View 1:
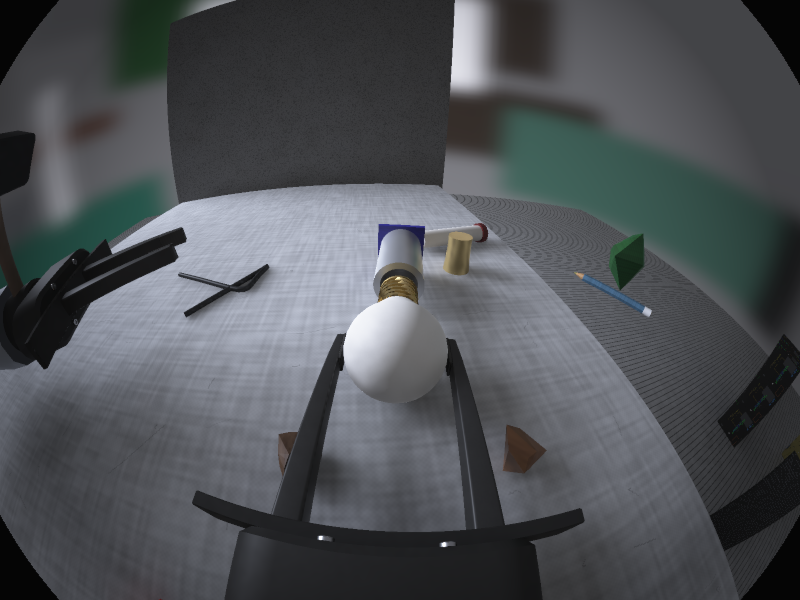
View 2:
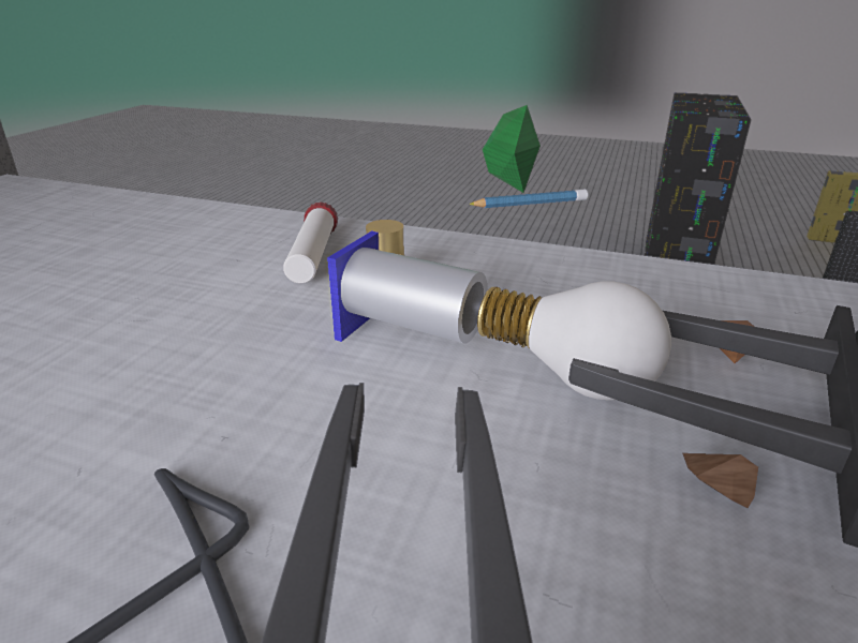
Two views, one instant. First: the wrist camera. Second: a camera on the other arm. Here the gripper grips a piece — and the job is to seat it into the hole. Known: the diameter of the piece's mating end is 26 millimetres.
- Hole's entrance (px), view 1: [398, 285]
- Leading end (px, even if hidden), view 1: [398, 291]
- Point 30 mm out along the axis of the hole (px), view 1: [397, 311]
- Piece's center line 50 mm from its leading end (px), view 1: [396, 341]
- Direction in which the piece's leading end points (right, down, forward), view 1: [0.02, -0.56, 0.83]
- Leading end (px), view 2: [487, 311]
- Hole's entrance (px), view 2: [473, 308]
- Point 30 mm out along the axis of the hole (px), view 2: [531, 322]
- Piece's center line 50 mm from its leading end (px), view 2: [589, 336]
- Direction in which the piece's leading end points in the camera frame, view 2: [-0.88, -0.22, 0.42]
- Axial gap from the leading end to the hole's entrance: 7.3 mm
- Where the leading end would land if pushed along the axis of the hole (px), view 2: [473, 307]
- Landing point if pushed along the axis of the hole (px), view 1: [398, 285]
